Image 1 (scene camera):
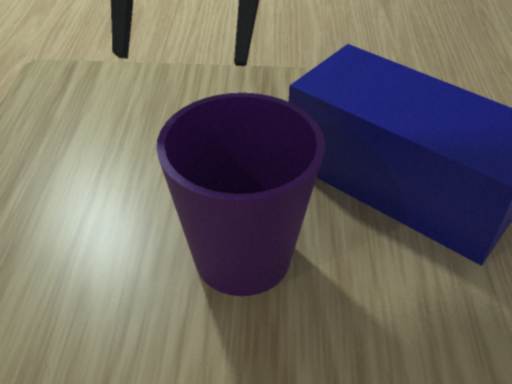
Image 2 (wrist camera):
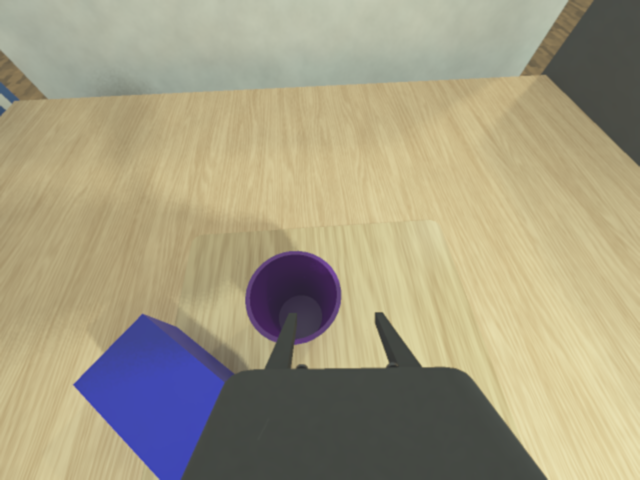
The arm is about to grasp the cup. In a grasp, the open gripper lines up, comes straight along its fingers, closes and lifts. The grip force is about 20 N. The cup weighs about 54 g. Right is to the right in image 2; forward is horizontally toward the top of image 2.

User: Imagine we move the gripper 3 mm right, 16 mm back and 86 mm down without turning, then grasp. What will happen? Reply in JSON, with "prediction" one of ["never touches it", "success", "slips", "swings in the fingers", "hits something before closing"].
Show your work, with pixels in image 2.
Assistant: Open fingertips: [307, 357] and [361, 356]
Their height above the table: 17 mm
Way in: clear.
Between the pads: nothing. They close 14 mm to the side of it.
Answer: {"prediction": "never touches it"}

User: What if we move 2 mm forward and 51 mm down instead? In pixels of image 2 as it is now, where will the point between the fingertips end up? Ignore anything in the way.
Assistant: [332, 329]

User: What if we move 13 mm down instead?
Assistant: [334, 321]

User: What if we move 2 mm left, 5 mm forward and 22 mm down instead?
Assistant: [330, 317]

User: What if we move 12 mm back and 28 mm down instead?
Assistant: [334, 344]
